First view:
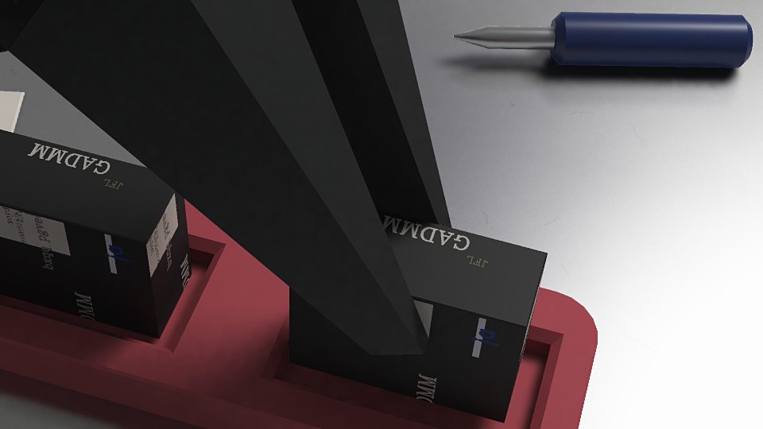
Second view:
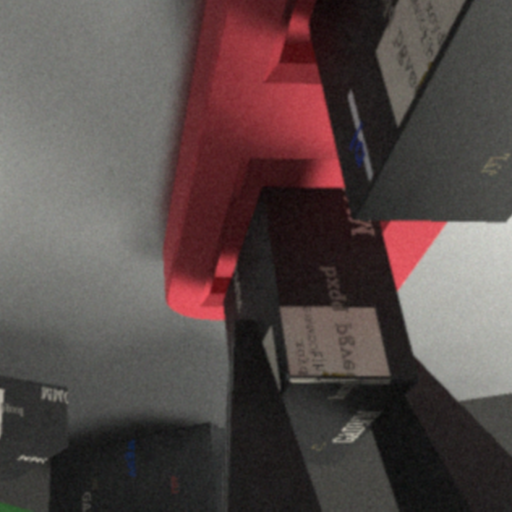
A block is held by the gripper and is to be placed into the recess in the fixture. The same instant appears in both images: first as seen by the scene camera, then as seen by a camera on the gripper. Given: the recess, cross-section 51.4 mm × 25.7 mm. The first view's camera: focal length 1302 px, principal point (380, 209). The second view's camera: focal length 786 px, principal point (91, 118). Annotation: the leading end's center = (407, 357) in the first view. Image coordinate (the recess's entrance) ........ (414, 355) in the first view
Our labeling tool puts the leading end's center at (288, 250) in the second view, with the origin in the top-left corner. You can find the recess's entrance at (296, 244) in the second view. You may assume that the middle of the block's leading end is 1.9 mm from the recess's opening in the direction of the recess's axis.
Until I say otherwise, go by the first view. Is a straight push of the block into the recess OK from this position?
Yes. It's lined up and straight, so slide it straight in.

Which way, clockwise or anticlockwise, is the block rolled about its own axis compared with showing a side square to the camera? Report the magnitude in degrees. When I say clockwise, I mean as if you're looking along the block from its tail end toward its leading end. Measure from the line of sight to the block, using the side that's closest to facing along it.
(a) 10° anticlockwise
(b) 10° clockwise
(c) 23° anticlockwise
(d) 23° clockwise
b
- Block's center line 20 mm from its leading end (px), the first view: (415, 297)
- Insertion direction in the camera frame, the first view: [-0.05, 0.65, 0.76]
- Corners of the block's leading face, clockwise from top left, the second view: (261, 185), (371, 187), (308, 301), (222, 300)
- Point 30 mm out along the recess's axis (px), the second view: (324, 406)
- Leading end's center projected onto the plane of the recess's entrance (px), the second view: (286, 241)
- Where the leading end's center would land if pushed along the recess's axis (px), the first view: (407, 362)
